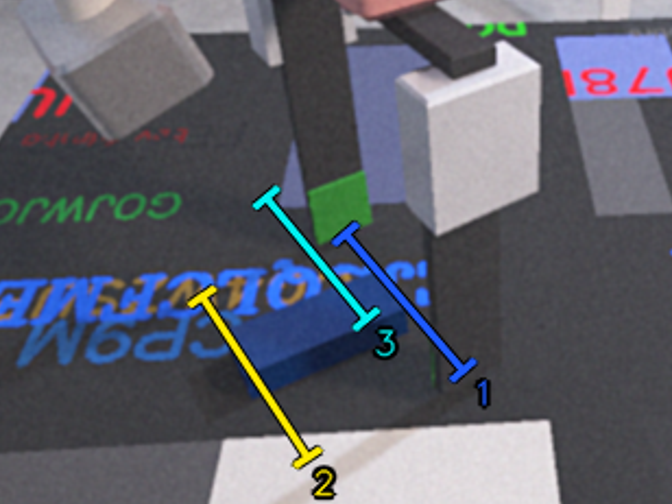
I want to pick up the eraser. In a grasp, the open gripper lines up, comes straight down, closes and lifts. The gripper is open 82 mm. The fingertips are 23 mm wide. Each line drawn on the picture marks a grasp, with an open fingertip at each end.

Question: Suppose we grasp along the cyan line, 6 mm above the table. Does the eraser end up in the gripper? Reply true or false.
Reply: false
